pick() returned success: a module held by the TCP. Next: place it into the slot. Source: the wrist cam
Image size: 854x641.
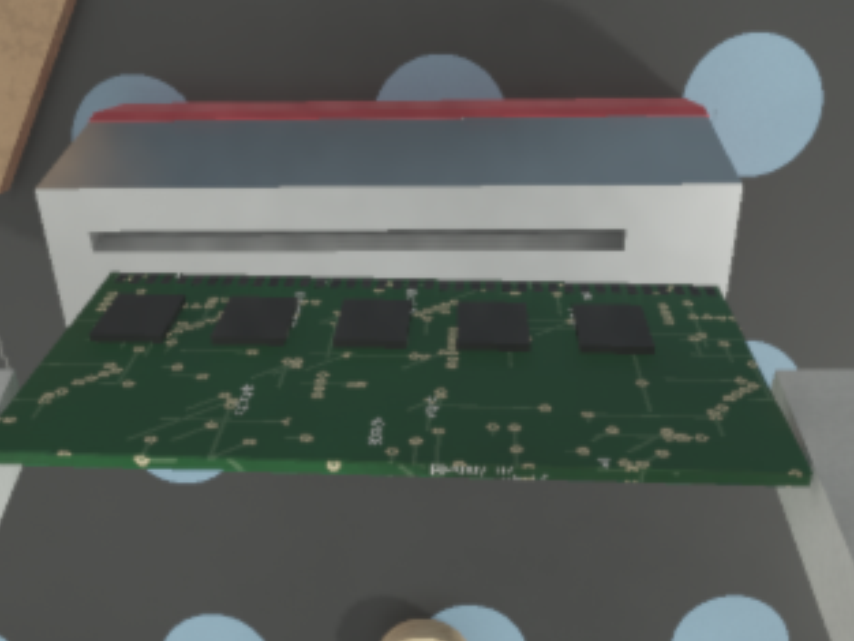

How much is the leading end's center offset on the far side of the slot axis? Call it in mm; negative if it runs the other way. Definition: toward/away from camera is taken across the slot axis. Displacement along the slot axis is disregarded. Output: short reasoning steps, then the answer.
Leading end at (411, 283), slot at (355, 240)
Gap along the axis ≈ 24.1 mm
Pushed straight in, it lands at (418, 208)
Its miss has a component of 41.5 px towards the camera
Scale that way ≈ 6.16 px/mm
Offset = 41.5 / 6.16 = 6.7 mm
=> -6.7
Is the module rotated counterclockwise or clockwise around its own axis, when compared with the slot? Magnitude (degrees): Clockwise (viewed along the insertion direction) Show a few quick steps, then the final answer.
Across its leading end, its midline runs from (125, 277) to (702, 289)
Matched to the slot, that would run from (126, 283) to (703, 283)
So it's rolled about 1° clockwise
=> clockwise, 1°
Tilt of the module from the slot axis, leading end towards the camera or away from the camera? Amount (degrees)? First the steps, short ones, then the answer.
If it were straight, the module would be seen about 27° from end-on
It's seen about 22° from end-on
Its tail end leans 27 - 22 = 5° towards the camera, so its leading end points away from the camera
=> away, 5°
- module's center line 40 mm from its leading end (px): (392, 431)
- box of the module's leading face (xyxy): [124, 271, 703, 295]
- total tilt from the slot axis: 6°
